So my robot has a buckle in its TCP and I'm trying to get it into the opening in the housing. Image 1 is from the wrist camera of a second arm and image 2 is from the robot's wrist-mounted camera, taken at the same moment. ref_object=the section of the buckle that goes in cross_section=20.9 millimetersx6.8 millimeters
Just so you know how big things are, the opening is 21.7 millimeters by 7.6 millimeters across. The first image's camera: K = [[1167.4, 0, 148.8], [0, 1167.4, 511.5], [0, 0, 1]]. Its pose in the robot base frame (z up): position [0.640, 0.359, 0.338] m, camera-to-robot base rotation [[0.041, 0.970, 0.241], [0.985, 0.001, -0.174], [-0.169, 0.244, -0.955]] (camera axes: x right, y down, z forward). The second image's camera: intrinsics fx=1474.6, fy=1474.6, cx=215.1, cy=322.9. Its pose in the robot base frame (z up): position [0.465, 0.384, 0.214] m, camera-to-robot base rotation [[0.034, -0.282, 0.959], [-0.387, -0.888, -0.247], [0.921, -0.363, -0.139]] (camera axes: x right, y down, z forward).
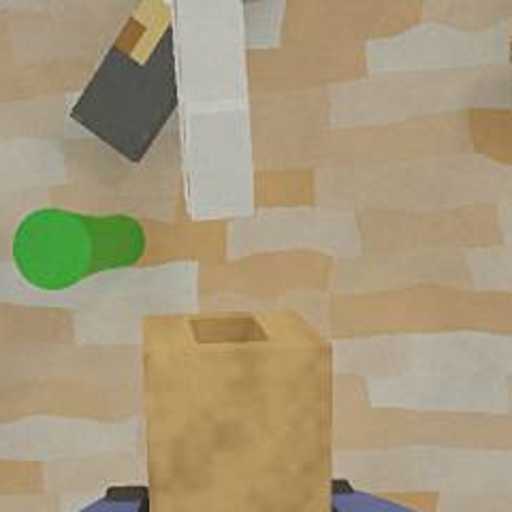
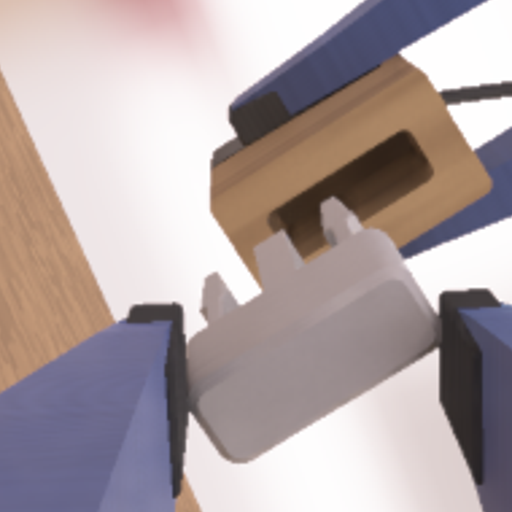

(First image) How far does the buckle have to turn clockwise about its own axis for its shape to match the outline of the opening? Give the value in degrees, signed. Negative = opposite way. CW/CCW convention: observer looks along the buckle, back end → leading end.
0
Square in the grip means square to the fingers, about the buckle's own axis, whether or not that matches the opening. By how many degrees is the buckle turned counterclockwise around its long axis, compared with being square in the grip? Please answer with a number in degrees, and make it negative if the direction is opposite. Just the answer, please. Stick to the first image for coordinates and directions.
30
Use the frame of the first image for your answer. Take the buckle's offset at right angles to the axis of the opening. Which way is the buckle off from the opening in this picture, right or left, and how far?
Left, 0.6 mm
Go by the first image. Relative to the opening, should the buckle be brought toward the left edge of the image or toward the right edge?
It should be brought toward the right edge.
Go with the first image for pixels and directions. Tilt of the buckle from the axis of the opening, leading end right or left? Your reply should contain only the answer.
Right
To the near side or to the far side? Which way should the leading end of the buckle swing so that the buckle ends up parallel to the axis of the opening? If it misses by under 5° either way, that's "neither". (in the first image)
neither
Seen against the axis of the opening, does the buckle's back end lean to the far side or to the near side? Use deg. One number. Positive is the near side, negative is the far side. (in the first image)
1
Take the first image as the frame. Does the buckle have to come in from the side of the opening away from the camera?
Yes
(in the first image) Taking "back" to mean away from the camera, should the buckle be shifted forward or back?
forward
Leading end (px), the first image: [218, 214]
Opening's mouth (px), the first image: [226, 329]
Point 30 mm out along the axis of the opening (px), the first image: [220, 35]
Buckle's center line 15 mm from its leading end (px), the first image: [209, 76]
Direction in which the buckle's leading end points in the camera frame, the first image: [0.09, 0.95, 0.29]
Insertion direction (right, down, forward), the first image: [0.04, 0.96, 0.28]
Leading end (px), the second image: [282, 260]
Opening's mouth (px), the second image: [350, 196]
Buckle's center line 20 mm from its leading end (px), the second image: [296, 306]
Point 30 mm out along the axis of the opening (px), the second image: [373, 245]
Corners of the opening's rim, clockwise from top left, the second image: [262, 216], [407, 125], [437, 175], [294, 265]
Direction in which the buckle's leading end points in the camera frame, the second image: [-0.03, -0.29, 0.96]
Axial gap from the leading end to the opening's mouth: 11.9 mm
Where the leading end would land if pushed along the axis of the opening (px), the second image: [278, 240]
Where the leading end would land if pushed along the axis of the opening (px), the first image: [220, 317]
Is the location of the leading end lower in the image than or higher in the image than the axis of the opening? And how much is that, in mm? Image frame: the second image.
Lower, 5.8 mm
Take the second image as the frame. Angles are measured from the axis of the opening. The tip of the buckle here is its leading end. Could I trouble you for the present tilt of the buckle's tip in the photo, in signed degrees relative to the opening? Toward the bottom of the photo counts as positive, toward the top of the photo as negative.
-2°
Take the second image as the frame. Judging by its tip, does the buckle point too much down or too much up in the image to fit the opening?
up
